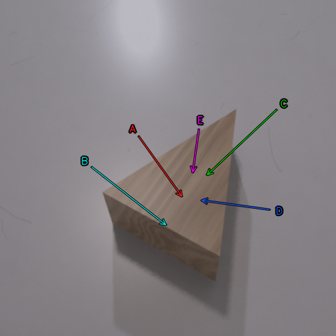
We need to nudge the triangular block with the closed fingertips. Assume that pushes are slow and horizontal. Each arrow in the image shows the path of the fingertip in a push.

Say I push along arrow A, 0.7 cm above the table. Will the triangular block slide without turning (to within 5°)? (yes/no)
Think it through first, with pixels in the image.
The push goes from (138, 136) to (181, 196).
In the image, it goes mostly down.
The center of mass is at (188, 195). Projected to the push's height, it's at (188, 205).
The push's line passes through the center of mass.
Pushing down, through the center of mass, slides it with almost no turn.
Answer: yes
